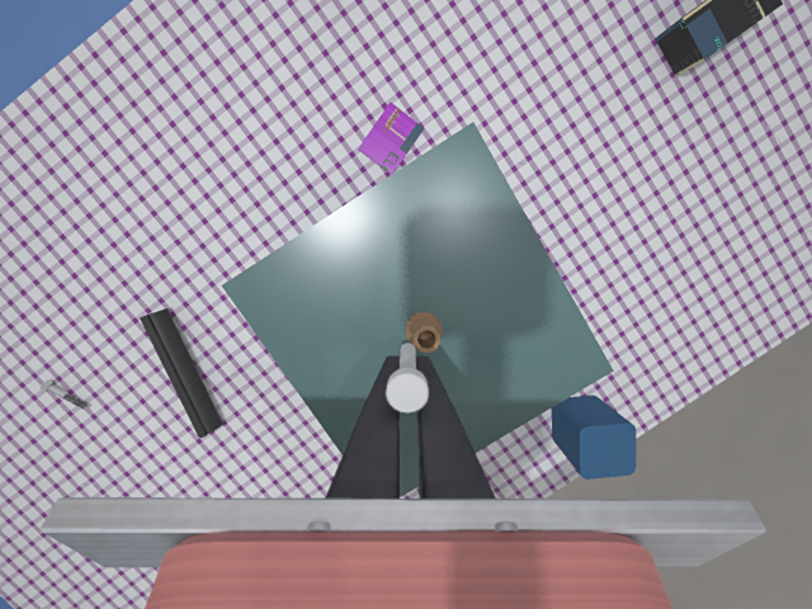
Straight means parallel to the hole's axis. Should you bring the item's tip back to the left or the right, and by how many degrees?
The left, 2°
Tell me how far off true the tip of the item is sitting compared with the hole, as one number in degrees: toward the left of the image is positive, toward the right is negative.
-2°
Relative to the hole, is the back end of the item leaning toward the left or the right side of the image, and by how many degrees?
Toward the left side, 2 degrees
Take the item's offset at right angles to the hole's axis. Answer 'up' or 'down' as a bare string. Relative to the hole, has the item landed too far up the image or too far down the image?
down
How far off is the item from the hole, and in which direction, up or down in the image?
1.5 mm down
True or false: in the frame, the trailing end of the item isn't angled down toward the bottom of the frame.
False
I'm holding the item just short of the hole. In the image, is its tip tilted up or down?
Up
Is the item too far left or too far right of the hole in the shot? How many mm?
Left, 6.5 mm
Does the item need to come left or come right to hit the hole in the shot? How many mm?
Right, 6.5 mm
